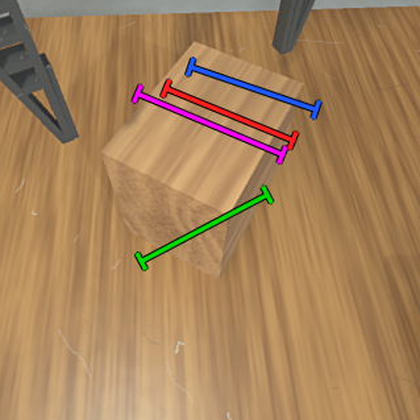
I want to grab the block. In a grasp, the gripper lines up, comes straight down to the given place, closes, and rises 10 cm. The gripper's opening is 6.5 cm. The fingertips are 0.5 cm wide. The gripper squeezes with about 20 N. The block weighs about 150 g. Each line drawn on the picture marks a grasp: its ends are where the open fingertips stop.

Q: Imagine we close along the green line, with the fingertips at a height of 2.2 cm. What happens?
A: It slips out as the fingers close.
